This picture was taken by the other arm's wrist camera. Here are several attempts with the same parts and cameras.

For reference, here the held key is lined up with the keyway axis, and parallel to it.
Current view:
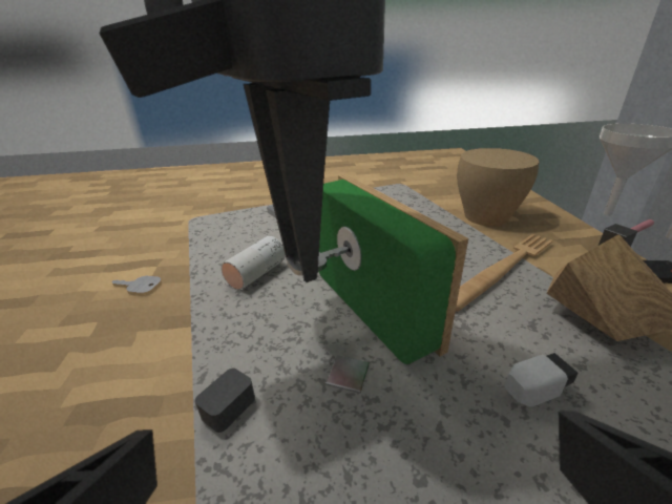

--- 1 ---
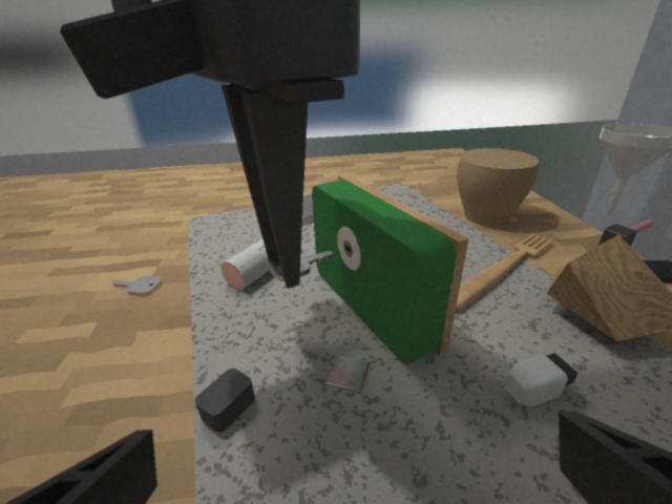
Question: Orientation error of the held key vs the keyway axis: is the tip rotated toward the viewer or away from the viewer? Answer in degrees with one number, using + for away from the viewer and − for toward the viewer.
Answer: 0
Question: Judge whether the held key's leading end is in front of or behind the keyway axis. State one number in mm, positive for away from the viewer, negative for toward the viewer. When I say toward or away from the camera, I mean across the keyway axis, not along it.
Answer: 0.0
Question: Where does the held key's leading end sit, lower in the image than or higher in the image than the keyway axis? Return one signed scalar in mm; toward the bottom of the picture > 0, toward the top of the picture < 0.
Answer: 0.0
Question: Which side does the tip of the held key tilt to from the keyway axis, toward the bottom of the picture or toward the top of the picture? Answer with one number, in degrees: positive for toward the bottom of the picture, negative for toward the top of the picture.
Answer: 0
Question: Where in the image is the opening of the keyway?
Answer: (348, 248)
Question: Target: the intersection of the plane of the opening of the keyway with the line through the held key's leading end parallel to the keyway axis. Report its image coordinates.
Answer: (348, 248)

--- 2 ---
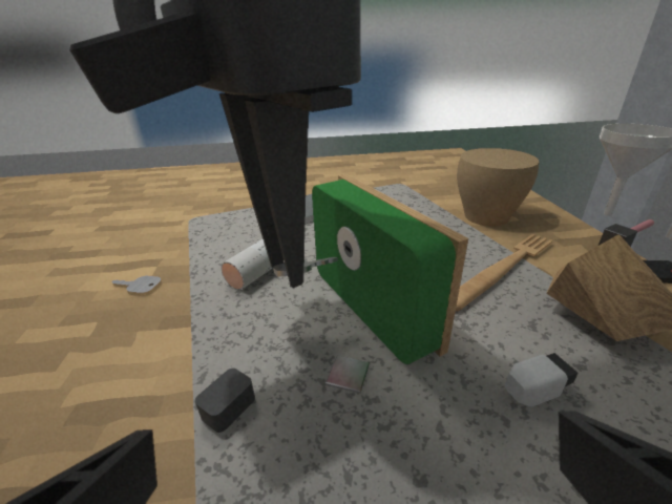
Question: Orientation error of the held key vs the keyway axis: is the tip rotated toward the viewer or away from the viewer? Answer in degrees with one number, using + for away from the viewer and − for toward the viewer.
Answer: -6
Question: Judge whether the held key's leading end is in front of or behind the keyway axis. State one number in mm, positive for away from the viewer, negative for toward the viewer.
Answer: +1.6
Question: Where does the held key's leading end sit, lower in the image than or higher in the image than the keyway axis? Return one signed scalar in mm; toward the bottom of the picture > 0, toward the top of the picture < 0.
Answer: +4.2
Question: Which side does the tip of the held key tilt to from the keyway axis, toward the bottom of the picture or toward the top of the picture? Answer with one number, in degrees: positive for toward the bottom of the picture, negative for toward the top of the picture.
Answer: +6
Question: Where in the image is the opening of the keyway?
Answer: (348, 248)
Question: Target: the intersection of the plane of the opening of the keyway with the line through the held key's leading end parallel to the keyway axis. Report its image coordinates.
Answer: (349, 255)

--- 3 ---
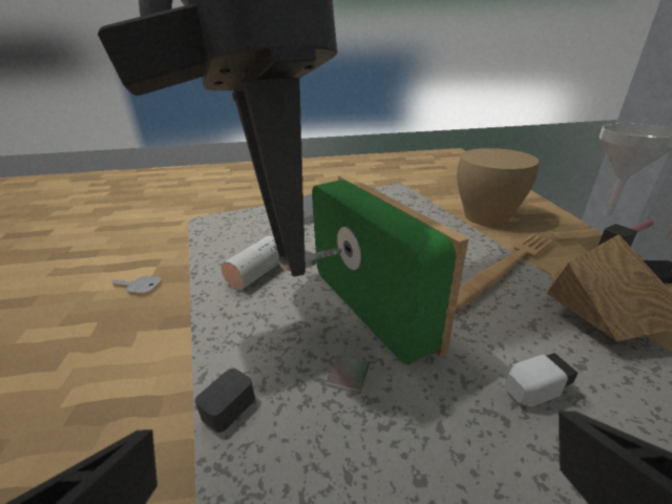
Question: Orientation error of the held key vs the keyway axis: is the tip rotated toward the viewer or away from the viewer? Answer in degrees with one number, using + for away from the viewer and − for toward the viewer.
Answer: -5
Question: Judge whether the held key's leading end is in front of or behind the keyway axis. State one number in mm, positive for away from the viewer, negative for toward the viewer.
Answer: +1.7
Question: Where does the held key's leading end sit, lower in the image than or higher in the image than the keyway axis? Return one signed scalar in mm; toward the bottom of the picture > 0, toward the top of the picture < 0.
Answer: -0.6
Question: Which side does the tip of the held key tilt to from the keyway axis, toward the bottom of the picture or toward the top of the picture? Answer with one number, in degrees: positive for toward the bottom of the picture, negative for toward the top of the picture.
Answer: +4
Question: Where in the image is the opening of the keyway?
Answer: (348, 248)
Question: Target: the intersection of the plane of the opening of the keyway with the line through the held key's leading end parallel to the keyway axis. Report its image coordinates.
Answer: (346, 248)

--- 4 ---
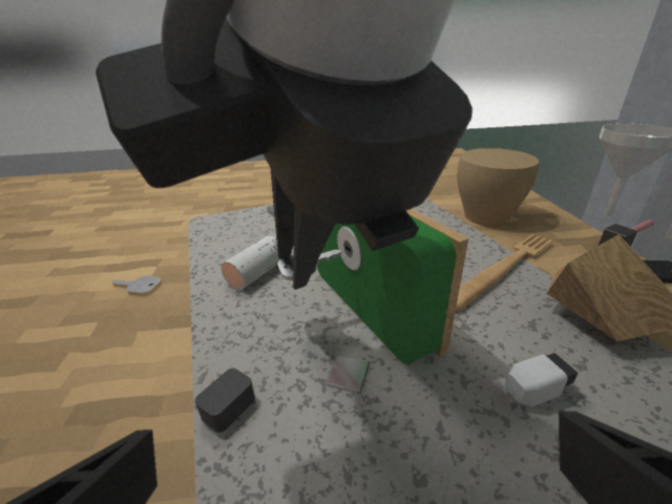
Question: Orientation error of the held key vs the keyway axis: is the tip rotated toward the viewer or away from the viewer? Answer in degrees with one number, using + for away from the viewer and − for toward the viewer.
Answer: -9
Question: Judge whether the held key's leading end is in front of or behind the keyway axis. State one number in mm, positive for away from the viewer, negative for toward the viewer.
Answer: +1.1
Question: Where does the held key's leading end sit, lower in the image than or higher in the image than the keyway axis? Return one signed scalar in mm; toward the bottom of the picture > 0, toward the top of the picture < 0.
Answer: +0.6
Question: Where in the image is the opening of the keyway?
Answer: (348, 248)
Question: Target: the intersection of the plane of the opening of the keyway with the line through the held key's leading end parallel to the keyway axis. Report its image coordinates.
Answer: (347, 250)

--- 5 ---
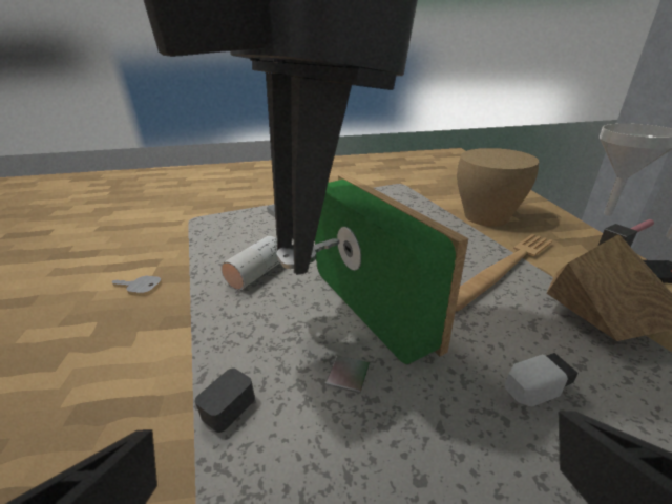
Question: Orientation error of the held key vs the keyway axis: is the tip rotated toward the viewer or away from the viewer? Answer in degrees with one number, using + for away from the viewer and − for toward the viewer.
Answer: -4
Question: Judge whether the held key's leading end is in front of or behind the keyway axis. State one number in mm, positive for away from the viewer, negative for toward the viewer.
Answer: +0.5
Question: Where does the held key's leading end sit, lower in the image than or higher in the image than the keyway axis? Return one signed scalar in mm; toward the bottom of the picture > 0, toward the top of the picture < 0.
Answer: -6.8
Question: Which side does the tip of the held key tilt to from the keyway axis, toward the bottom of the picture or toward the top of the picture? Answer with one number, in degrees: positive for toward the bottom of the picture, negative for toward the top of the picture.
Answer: -1
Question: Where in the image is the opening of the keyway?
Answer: (348, 248)
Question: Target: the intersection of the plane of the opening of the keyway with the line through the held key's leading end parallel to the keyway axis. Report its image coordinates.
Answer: (344, 239)

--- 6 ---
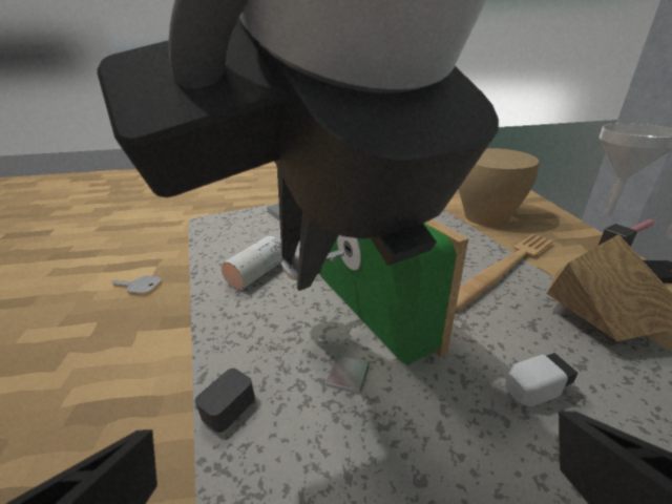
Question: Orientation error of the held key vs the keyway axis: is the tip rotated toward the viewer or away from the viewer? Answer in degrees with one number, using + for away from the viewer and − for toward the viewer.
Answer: 0
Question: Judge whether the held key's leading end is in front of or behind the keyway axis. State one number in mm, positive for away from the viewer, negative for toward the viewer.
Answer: +1.0
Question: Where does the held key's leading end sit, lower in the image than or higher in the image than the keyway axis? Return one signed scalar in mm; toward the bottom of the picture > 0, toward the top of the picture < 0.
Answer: +1.7
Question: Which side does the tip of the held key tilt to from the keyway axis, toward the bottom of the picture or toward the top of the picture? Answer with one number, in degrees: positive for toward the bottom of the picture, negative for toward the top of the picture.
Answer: 0
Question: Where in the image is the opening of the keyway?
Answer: (348, 248)
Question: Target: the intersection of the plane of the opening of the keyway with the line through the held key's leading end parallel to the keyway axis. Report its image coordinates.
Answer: (348, 251)

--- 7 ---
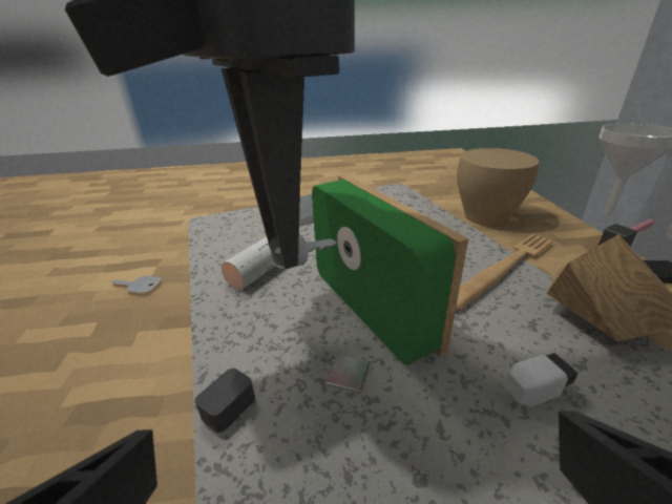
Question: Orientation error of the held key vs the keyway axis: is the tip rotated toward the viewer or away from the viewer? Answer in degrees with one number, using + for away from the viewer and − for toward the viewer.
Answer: -12
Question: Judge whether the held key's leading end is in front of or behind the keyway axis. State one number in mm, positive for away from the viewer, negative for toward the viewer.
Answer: -3.7
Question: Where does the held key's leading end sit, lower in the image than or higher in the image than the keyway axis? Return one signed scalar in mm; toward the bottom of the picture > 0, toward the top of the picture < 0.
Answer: -6.1
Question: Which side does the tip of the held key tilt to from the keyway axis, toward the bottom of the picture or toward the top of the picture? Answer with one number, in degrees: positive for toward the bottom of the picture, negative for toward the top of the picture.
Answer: +8
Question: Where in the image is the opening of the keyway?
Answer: (348, 248)
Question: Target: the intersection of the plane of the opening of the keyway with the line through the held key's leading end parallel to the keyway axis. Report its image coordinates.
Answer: (347, 239)
